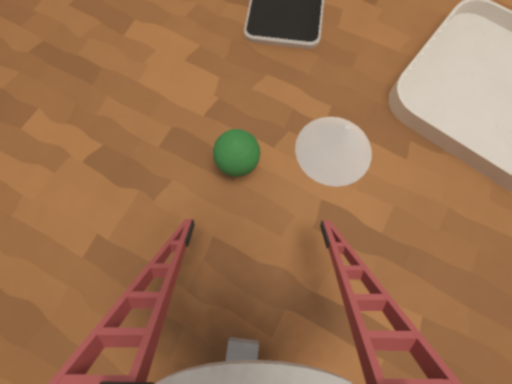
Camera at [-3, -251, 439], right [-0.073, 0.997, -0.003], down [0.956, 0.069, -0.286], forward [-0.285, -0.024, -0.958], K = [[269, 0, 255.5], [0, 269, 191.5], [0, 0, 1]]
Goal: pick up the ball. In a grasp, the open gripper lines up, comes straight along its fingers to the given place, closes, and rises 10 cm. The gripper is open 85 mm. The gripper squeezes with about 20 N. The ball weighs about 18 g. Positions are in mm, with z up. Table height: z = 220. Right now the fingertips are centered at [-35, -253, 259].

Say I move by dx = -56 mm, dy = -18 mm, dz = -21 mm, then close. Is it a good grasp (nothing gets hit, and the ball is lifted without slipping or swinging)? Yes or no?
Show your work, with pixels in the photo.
Open fingertips: [188, 157] and [292, 158]
Their height above the table: 18 mm
Way in: clear.
The fingers overlap it by 17 mm from their tips.
Width at the pads: 37 mm
Once gripped, the pads press on it about 10° from head-on.
Weight: about 18 g
Center of mass: [236, 153]
The pads can hold that.
Answer: Yes

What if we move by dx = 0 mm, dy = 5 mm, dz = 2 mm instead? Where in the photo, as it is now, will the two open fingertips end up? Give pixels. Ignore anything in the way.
[201, 222] and [328, 223]

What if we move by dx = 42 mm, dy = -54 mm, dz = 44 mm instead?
[50, 283] and [228, 285]
